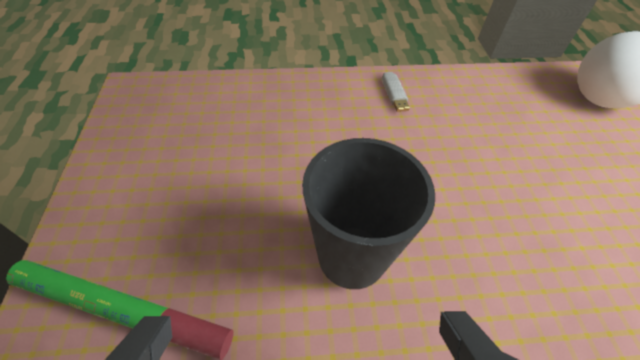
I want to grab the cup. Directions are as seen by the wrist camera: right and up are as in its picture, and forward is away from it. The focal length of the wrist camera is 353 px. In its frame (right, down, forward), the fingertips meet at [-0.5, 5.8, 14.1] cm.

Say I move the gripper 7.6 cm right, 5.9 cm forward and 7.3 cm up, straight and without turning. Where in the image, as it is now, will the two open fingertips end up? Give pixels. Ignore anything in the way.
[352, 152] and [538, 152]

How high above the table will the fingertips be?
7.5 cm

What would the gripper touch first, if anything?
The cup

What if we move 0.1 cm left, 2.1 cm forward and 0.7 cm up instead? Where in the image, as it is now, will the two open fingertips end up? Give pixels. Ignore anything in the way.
[189, 292] and [423, 288]

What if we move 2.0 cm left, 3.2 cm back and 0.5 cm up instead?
[60, 354] and [410, 347]

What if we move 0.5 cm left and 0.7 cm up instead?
[159, 309] and [427, 305]

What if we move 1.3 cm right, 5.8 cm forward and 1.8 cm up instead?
[237, 251] and [426, 249]

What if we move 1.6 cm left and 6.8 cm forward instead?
[192, 278] and [373, 275]

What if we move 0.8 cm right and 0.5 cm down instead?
[191, 338] and [459, 333]

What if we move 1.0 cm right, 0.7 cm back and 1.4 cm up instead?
[190, 296] and [470, 292]
